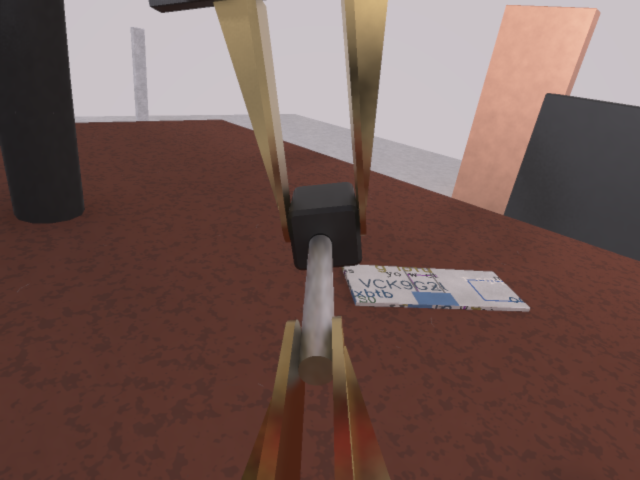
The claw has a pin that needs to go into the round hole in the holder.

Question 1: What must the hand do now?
It's lined up and straight, so slide it straight in.
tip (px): (320, 245)
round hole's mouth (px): (320, 244)
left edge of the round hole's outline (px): (308, 244)
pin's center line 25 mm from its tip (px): (319, 271)
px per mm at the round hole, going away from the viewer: 2.0
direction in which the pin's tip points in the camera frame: [0.01, -0.41, 0.91]
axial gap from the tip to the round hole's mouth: 0.8 mm
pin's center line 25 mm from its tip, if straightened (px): (319, 271)
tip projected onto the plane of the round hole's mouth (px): (320, 244)
